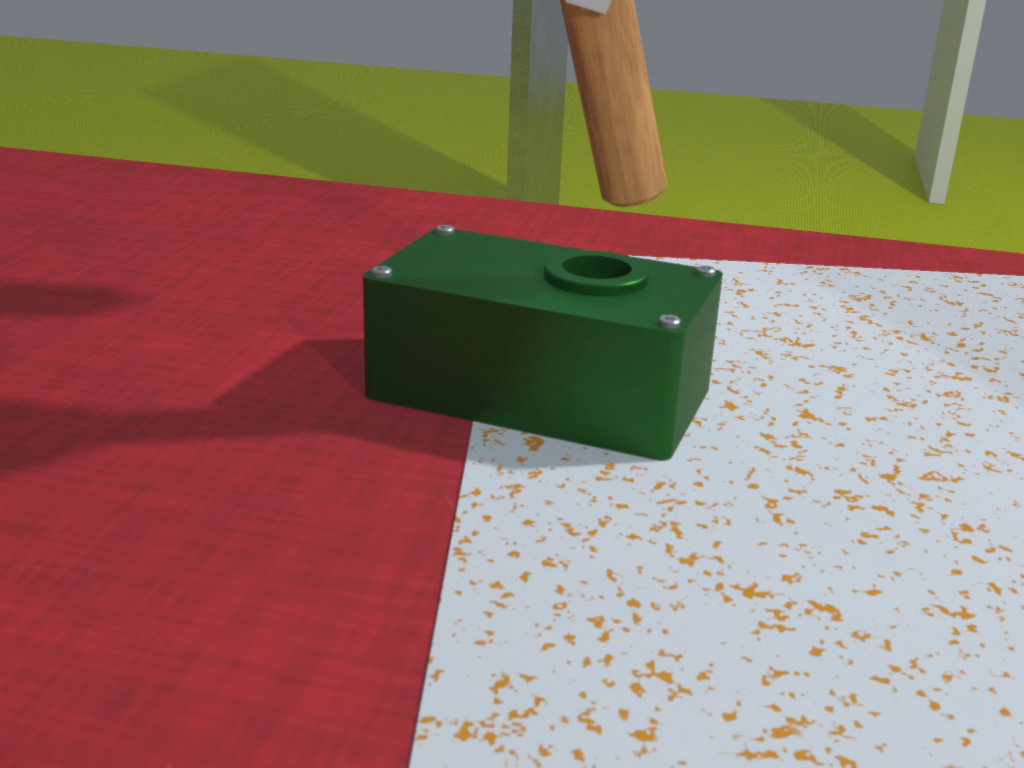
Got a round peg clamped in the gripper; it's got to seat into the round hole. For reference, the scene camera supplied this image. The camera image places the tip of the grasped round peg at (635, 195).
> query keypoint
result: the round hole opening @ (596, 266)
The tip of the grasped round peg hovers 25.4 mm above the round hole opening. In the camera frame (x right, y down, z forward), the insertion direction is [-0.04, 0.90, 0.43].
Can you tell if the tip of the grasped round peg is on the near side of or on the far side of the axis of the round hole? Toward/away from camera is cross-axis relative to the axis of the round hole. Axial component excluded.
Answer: near side
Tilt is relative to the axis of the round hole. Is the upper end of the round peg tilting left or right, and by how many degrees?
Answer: Left, 15 degrees
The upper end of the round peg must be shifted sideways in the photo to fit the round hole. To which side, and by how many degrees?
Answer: Right, 15°
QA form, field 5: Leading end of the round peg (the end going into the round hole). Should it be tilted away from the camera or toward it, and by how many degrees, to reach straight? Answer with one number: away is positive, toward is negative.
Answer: -7°
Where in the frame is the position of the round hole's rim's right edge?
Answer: (631, 269)
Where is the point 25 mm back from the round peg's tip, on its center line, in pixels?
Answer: (619, 118)
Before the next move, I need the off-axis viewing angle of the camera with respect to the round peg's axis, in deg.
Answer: 68
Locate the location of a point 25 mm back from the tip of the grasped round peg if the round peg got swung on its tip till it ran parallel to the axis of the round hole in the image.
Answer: (642, 114)
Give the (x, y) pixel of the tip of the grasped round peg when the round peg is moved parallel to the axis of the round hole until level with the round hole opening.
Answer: (628, 273)
